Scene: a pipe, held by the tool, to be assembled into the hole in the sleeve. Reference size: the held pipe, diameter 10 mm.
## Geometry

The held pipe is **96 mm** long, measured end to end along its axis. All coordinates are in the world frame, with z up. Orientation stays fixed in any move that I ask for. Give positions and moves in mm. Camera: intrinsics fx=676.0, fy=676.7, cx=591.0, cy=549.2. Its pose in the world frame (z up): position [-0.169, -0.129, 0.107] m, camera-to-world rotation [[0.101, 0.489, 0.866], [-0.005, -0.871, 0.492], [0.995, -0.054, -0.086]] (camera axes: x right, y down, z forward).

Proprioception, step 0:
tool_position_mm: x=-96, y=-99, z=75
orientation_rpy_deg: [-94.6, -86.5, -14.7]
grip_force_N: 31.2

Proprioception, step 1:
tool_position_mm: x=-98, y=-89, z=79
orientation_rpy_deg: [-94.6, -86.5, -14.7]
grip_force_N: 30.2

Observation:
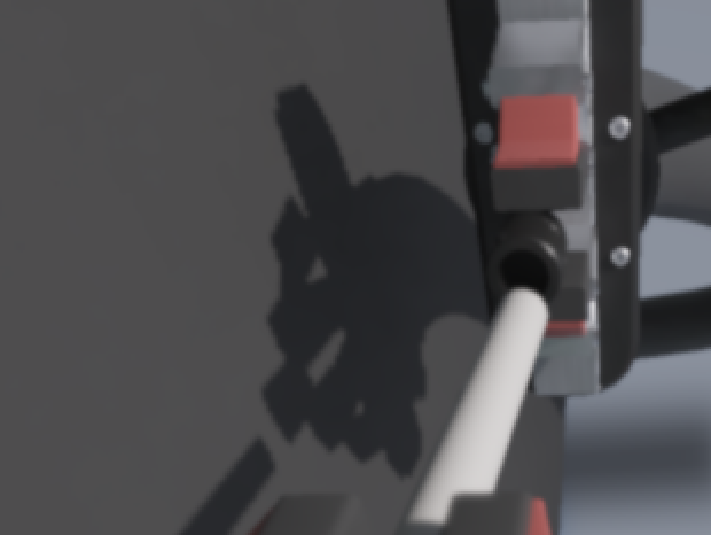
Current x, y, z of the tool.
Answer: x=-98, y=-89, z=79
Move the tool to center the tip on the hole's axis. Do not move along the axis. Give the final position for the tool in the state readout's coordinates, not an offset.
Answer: x=-102, y=-88, z=79
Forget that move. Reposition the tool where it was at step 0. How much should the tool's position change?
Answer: x=2, y=-10, z=-4
